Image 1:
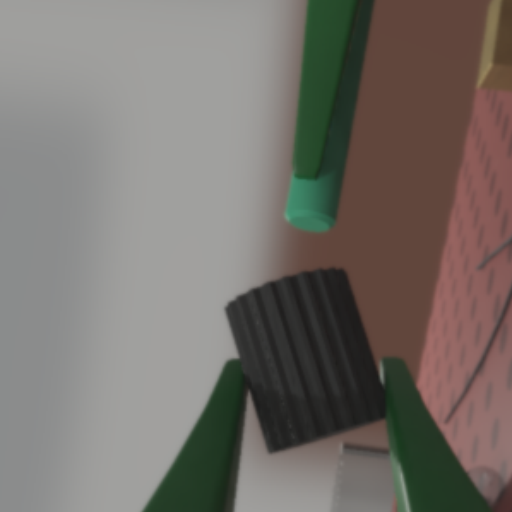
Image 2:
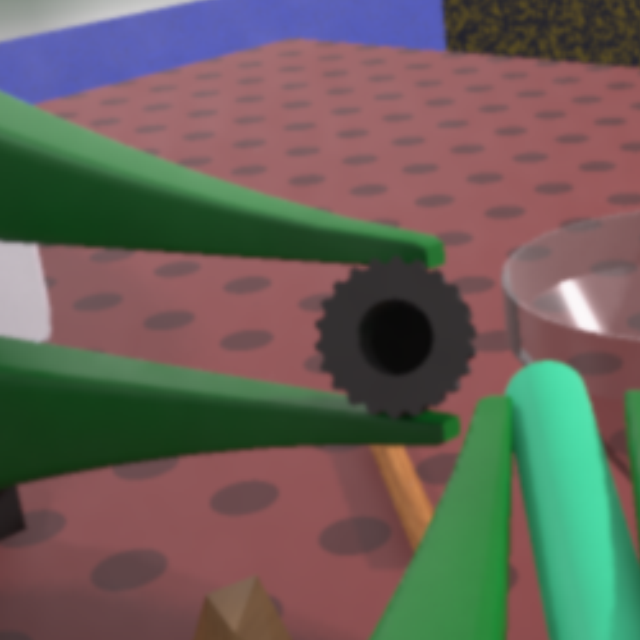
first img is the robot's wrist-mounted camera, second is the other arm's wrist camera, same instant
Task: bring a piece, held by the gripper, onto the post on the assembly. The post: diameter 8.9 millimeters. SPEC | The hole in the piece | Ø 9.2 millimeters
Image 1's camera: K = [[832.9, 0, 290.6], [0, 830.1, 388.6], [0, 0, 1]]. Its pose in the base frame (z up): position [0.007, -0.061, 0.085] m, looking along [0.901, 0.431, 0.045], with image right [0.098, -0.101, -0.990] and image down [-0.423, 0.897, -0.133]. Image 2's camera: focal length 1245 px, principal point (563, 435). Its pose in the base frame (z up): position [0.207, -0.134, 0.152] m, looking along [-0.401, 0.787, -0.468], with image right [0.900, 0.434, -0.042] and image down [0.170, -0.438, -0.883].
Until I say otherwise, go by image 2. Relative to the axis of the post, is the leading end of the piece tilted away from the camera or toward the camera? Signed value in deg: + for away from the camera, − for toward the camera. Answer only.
-27.0
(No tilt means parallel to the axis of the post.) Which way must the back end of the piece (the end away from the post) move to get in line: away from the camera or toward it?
Toward it
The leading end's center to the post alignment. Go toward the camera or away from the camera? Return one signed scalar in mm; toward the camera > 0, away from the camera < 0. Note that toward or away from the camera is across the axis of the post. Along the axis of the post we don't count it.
-2
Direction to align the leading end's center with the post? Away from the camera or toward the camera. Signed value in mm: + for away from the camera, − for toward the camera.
2
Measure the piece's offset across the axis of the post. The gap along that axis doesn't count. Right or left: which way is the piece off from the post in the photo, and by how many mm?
Left, 16 mm
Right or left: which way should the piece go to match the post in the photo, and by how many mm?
Right, 16 mm
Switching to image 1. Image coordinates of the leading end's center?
(285, 291)
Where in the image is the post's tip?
(309, 224)
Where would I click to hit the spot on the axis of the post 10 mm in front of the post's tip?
(299, 279)
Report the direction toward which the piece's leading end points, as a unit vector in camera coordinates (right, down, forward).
[-0.29, -0.95, 0.10]
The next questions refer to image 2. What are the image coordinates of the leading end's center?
(395, 337)
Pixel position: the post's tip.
(544, 394)
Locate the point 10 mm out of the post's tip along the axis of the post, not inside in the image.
(534, 354)
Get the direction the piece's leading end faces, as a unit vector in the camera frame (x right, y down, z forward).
[0.06, 0.05, -1.00]
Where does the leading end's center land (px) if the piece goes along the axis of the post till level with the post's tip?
(396, 401)
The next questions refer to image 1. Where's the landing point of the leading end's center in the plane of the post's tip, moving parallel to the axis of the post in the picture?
(303, 189)
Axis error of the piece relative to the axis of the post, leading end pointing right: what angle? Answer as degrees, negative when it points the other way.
-27.0
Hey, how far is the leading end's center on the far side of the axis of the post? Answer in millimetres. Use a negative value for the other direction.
-16
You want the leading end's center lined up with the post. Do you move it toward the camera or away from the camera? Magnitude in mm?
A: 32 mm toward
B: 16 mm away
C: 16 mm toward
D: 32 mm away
B
